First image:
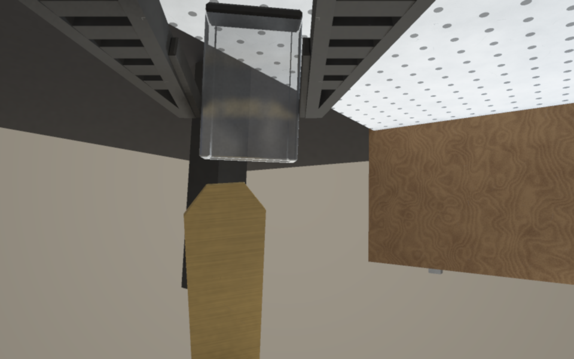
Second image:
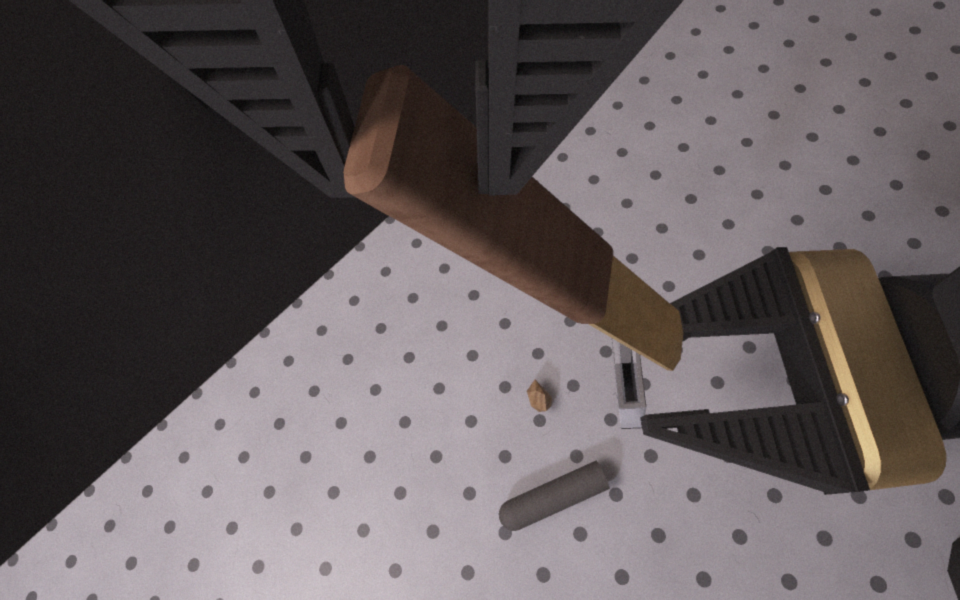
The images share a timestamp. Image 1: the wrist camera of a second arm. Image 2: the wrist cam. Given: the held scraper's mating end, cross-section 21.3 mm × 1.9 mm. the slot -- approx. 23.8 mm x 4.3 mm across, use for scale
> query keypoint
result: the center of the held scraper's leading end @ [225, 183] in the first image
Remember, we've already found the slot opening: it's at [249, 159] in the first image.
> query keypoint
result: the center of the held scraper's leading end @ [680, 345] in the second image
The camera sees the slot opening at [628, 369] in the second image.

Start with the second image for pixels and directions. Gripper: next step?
Tilt the held scraper's tail end 21 degrees right and 6 degrees farther from the camera, pivoting on its leading end. Turn it 14 degrees counterclockwise, as seen from its tail end. Shift the held scraper 17.0 mm left and 9.7 mm closer to the camera. Then guide it straight in.
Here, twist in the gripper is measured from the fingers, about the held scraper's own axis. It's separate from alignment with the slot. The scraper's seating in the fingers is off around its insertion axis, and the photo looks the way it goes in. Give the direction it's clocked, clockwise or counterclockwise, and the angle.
clockwise, 13°
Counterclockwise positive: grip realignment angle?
+13°
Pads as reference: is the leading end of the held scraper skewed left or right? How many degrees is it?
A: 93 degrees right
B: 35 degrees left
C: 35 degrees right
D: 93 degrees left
C
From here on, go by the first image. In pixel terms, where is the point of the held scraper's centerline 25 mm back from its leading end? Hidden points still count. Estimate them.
[226, 266]
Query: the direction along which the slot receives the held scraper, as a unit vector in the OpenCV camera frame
[0.04, -1.00, 0.02]
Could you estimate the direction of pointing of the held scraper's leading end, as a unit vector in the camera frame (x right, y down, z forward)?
[0.06, -0.93, -0.36]
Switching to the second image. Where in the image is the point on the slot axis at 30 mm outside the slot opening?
[628, 346]
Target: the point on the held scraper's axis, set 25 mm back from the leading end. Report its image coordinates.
[655, 328]
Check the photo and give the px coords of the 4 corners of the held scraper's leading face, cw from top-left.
[680, 332], [683, 333], [680, 358], [678, 358]
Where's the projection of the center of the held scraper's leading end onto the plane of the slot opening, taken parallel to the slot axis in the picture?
[679, 352]
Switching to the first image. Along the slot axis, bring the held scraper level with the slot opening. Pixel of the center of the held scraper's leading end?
[226, 153]
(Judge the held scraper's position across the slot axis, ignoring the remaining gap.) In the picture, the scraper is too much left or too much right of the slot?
Too much left
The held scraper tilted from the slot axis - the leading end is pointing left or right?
Left
